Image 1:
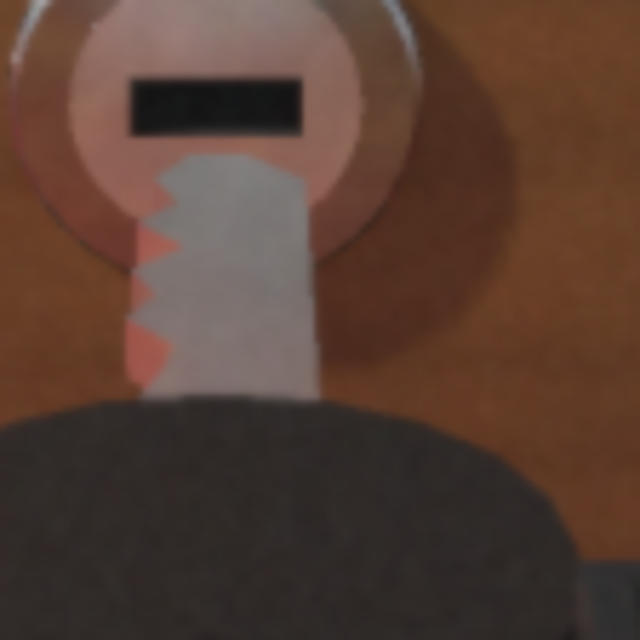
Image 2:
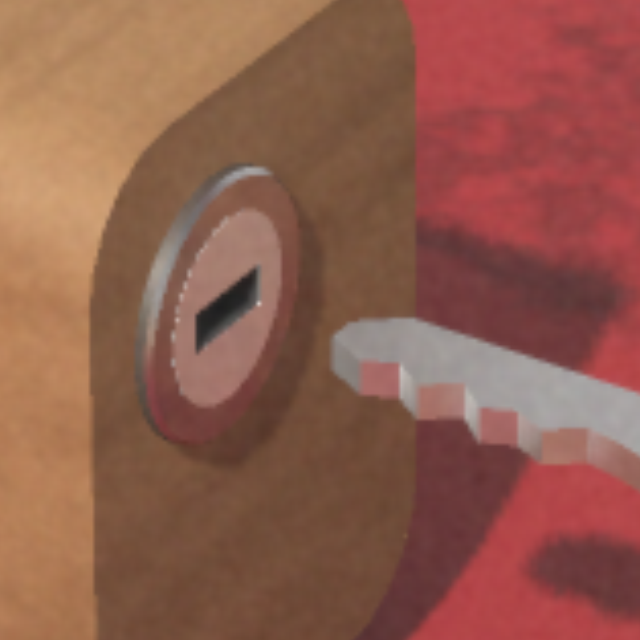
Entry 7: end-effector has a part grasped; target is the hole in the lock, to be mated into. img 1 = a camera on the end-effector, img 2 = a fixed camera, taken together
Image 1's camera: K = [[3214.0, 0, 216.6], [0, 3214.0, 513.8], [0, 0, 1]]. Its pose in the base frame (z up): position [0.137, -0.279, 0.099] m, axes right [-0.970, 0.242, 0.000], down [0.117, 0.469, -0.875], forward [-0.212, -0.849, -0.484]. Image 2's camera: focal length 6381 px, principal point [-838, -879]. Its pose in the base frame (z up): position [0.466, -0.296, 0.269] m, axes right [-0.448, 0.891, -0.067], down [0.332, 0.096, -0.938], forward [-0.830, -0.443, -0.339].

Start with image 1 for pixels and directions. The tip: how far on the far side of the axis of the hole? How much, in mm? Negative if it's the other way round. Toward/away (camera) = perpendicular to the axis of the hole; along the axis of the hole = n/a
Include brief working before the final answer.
Image 1: tip at [217, 180], hole at [215, 106]
Image 2: tip at [342, 346], hole at [227, 308]
Let g be the gap along the axis, d the offset away from image 1's camera, and s the offset to the right in image 1
s ≈ 0.0 mm
In image 1 it looks 3.2 mm out along the axis: 0.37 g + 0.93 d = 3.2
In image 2 it looks 7.9 mm out along the axis: 0.89 g + 0.26 d + 0.37 s = 7.9
Solving: g = 8.9 mm, d = -0.1 mm
=> -0.1
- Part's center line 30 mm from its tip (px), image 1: [217, 507]
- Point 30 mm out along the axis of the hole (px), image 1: [216, 397]
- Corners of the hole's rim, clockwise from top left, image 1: [128, 75], [303, 75], [302, 137], [129, 137]
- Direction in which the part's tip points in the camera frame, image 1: [0.00, -0.48, 0.87]
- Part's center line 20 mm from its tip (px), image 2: [611, 437]
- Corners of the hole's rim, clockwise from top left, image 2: [195, 314], [259, 262], [259, 302], [195, 354]
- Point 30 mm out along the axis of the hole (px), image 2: [627, 443]
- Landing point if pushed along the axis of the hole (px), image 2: [228, 307]
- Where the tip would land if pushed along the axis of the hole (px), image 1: [216, 106]
